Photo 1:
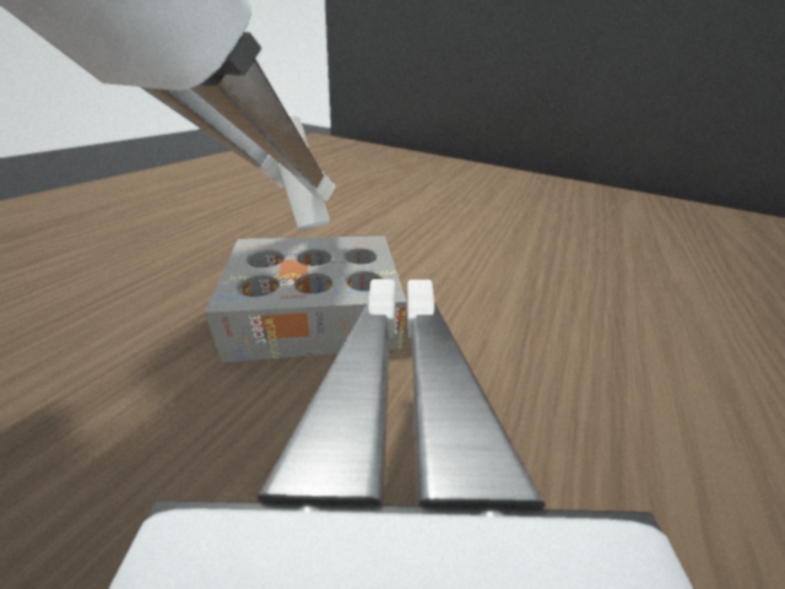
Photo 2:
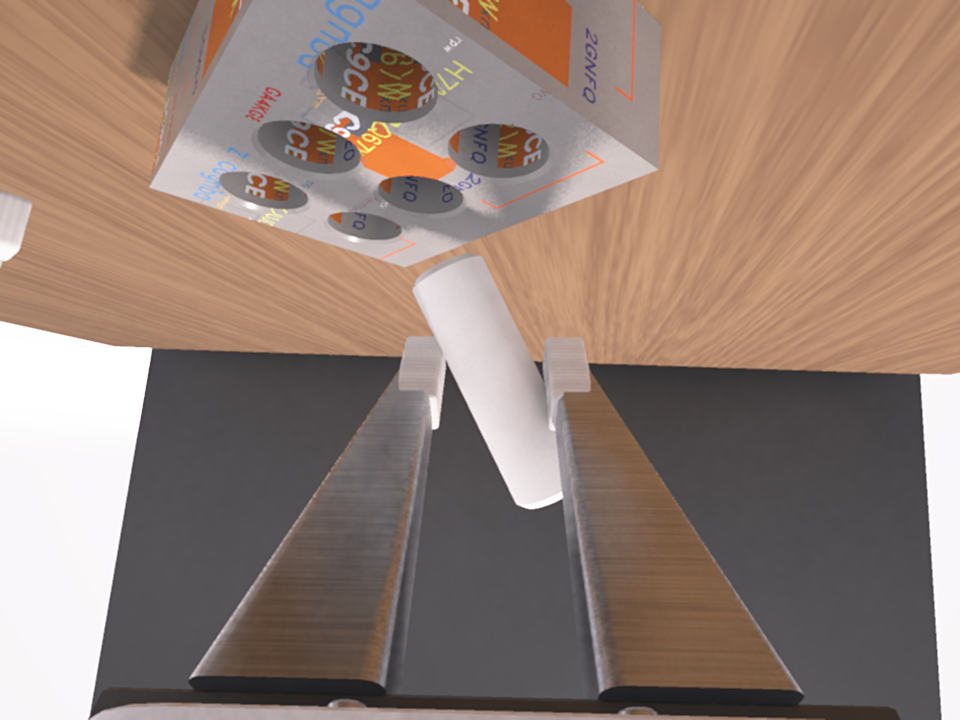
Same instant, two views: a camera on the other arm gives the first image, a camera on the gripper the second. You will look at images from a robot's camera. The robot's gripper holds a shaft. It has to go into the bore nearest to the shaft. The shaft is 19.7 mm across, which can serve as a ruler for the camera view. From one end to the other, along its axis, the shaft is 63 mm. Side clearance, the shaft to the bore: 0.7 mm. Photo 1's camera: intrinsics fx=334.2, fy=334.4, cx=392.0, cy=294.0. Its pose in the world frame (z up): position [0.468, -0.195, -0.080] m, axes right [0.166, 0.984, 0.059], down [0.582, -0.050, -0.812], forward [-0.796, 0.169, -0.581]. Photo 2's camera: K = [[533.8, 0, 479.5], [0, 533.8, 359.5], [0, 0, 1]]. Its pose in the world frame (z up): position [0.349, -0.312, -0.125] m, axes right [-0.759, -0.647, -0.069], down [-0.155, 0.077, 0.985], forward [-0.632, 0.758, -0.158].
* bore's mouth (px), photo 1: (314, 256)
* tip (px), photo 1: (315, 227)
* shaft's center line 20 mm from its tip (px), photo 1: (305, 194)
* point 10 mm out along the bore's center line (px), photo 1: (313, 241)
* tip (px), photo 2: (444, 268)
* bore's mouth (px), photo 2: (420, 199)
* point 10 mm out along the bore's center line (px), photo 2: (416, 237)
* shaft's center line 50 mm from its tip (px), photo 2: (531, 445)
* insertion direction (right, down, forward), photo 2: [0.07, -0.99, 0.16]
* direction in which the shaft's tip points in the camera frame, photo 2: [-0.44, -0.90, 0.02]
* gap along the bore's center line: 15 mm
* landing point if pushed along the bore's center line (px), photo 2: (449, 213)
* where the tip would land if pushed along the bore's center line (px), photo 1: (316, 248)
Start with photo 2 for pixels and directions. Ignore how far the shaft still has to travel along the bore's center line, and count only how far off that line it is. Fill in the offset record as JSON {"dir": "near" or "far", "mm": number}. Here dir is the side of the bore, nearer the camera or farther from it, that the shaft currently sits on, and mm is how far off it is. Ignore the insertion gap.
{"dir": "far", "mm": 6}
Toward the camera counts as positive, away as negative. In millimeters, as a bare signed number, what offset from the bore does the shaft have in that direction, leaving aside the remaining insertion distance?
-6
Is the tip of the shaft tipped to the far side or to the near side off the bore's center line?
near side
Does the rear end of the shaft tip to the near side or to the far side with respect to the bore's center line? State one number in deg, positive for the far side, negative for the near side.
4
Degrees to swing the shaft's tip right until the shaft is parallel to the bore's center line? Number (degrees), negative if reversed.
31
